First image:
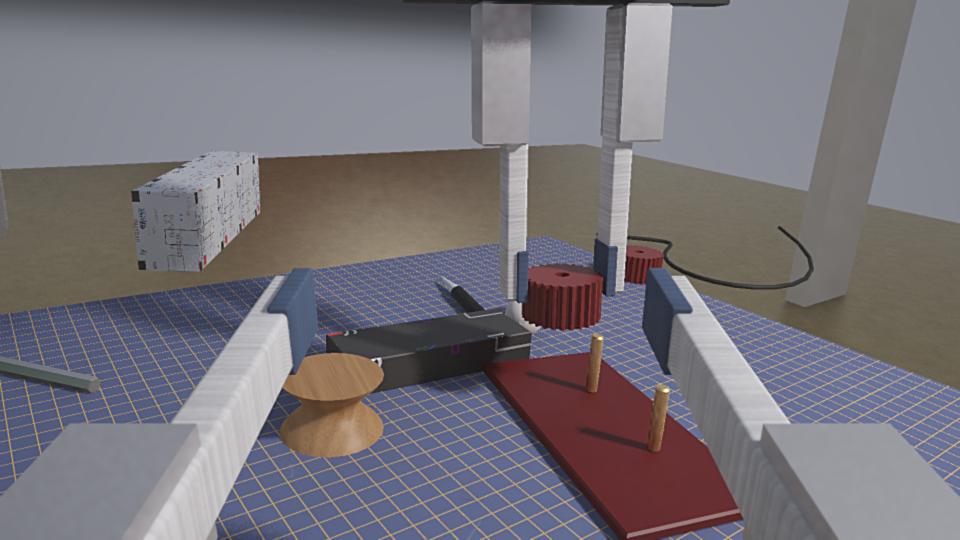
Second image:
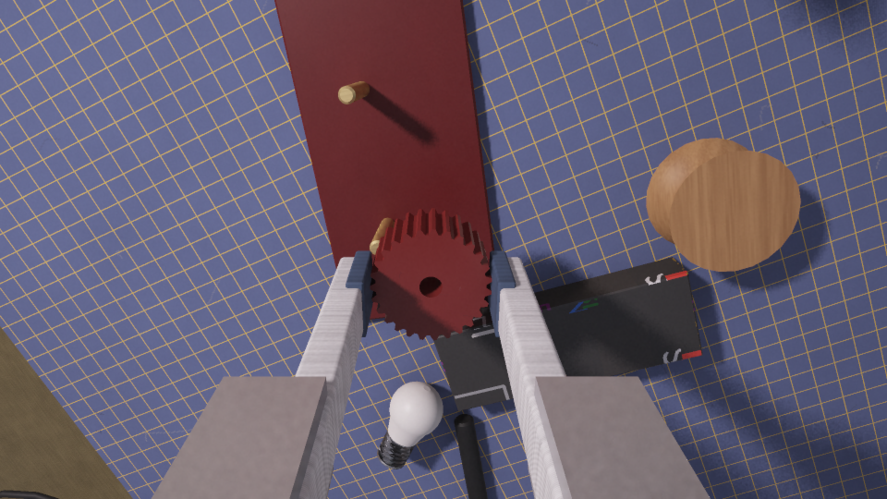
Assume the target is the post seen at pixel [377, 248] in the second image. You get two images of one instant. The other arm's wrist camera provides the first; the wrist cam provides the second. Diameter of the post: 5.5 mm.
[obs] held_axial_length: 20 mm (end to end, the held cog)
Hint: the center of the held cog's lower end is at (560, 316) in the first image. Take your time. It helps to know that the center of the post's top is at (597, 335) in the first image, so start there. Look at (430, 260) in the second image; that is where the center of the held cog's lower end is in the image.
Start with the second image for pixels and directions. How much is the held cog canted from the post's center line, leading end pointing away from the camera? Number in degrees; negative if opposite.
-1
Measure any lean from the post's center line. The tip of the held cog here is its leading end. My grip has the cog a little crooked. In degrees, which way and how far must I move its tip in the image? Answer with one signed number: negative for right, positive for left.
-4°
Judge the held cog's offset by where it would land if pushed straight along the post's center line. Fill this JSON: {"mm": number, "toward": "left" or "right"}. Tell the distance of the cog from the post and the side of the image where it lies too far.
{"mm": 18.1, "toward": "right"}
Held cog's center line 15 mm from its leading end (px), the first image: (561, 284)
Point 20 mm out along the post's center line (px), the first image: (602, 294)
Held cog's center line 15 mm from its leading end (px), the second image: (430, 280)
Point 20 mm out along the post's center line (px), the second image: (367, 270)
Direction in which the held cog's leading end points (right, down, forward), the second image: [0.00, -0.38, 0.93]
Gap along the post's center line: 10.1 mm
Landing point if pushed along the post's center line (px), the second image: (432, 250)
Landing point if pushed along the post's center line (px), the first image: (558, 336)
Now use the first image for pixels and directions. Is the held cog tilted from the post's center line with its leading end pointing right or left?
Right
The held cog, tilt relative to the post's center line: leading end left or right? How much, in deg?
Right, 4°
